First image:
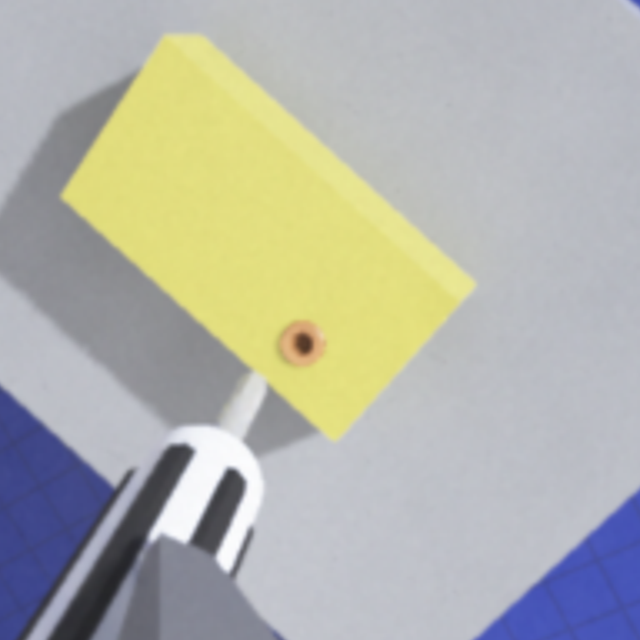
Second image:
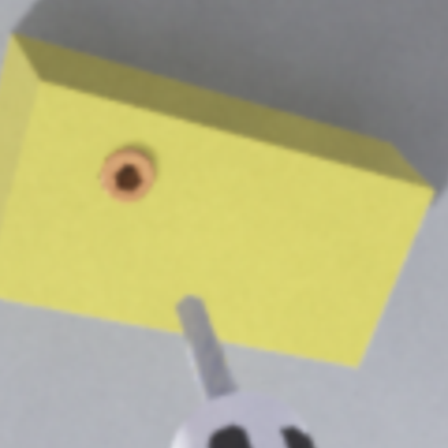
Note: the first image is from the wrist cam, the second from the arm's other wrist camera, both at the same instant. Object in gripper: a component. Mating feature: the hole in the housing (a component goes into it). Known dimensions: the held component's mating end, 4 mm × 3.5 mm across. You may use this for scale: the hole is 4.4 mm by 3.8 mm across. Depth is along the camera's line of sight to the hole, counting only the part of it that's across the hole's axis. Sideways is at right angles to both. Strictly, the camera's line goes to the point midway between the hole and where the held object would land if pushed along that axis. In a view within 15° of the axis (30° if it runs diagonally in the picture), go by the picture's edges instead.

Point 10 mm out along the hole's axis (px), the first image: (285, 357)
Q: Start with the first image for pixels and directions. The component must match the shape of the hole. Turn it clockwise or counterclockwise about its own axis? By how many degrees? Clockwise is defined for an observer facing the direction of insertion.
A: Can't tell exactly from this view: somewhere between 11° clockwise and 21° counterclockwise. I'd look again from closer, or from another side.
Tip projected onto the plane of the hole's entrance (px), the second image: (119, 191)
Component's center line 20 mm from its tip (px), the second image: (217, 386)
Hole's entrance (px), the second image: (129, 178)
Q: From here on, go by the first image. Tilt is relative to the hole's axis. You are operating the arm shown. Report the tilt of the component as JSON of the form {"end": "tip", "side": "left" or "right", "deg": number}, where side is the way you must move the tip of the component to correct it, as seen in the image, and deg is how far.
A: {"end": "tip", "side": "right", "deg": 7}
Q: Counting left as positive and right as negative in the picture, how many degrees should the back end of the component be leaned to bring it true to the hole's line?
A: 7°
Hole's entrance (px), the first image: (301, 344)
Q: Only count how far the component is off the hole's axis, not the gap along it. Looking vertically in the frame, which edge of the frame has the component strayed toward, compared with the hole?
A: The top edge
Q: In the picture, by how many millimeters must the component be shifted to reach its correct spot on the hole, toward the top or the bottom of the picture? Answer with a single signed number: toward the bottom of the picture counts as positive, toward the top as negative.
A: +1 mm
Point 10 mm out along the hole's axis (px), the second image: (149, 210)
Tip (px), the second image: (190, 308)
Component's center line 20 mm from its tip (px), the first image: (225, 437)
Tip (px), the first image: (253, 384)
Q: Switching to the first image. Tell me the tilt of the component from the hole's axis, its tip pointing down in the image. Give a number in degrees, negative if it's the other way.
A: -6
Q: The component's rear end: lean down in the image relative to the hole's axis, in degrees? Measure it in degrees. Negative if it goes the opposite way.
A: 6
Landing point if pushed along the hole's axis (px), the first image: (313, 337)
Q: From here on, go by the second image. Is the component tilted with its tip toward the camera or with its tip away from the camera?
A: It's tilted 7° with its tip away from the camera.
